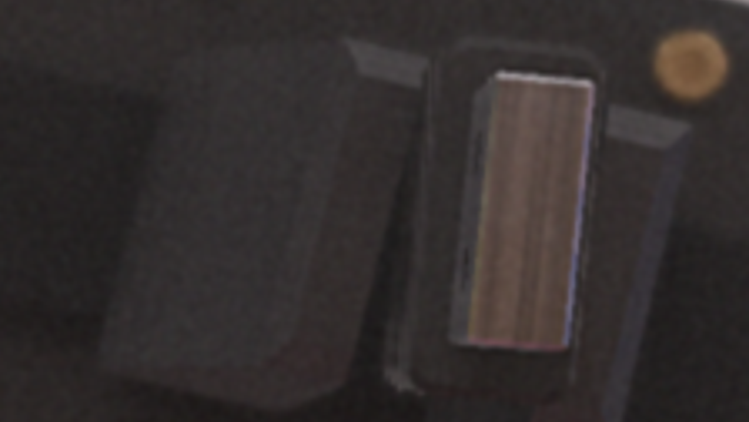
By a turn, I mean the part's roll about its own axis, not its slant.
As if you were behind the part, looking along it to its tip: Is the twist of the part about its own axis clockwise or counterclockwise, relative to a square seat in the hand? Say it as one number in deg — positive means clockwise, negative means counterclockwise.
8
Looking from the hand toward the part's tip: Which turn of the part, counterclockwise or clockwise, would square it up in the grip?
counterclockwise
